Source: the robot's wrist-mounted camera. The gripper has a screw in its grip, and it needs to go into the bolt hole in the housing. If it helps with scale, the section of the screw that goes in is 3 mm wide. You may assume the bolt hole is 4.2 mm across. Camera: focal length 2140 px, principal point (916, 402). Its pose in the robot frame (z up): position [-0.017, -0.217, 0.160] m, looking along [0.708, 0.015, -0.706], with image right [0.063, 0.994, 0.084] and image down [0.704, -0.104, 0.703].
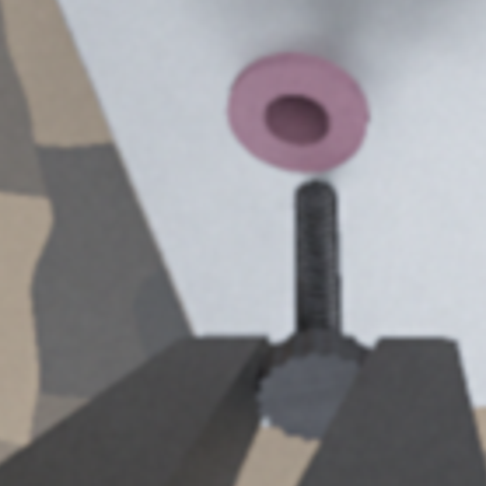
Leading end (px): (315, 195)
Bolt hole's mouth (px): (297, 120)
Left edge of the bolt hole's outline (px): (263, 113)
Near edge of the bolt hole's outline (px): (301, 94)
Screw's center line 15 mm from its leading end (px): (319, 347)
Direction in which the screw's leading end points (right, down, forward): [-0.21, -0.68, 0.70]
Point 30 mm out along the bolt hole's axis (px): (230, 460)
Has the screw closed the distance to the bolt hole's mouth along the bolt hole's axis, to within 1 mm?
Yes
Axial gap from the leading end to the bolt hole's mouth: 0 mm
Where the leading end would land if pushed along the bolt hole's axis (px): (316, 192)
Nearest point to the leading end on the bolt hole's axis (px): (296, 123)
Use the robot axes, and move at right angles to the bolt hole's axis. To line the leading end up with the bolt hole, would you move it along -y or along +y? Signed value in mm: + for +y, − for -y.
0
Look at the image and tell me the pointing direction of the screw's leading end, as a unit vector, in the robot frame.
[0.00, -0.13, -0.99]
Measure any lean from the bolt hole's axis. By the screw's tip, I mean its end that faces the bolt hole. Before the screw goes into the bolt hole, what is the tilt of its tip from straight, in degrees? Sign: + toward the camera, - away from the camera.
-3.0°
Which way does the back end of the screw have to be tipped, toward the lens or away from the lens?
Away from the lens
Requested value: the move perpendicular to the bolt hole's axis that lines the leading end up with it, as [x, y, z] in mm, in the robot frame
[-5.9, 0.3, 0.0]
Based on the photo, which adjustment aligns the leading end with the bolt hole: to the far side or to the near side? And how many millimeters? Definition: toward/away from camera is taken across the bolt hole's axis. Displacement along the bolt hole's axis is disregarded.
Near side, 6 mm
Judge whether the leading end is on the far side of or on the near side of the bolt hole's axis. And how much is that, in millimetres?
Far side, 6 mm
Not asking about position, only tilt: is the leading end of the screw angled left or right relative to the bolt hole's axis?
Left
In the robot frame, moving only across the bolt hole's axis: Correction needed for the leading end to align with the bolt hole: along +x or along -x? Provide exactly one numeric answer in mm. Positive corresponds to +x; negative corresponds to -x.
-6
